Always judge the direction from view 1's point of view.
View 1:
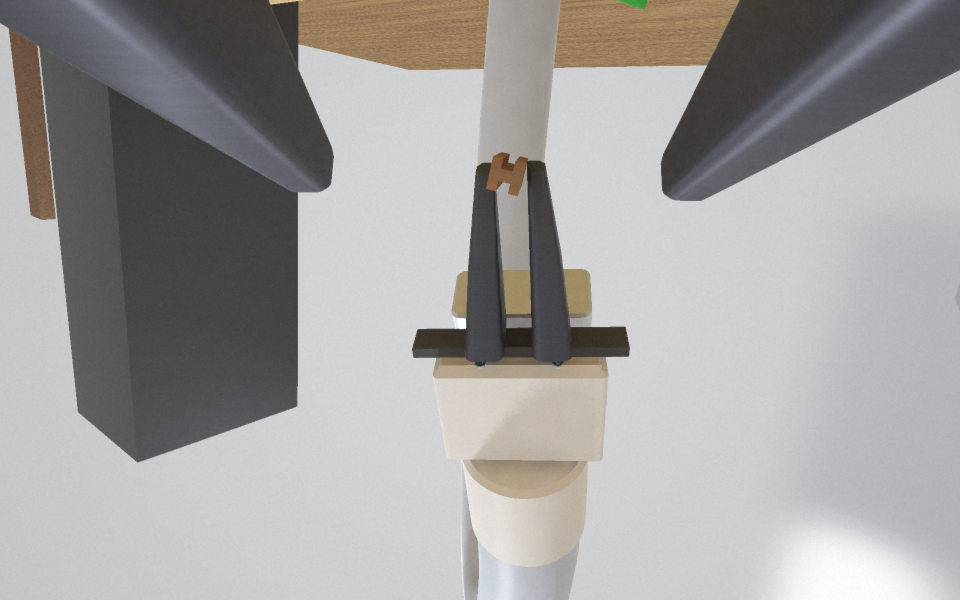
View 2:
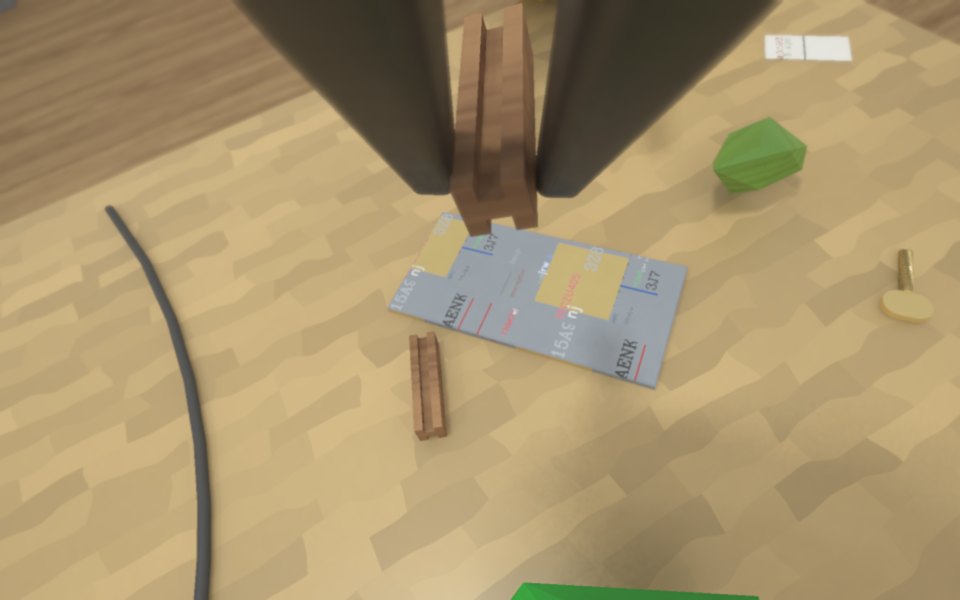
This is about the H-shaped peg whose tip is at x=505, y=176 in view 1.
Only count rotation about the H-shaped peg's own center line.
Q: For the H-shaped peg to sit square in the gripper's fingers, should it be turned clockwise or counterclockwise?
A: counterclockwise
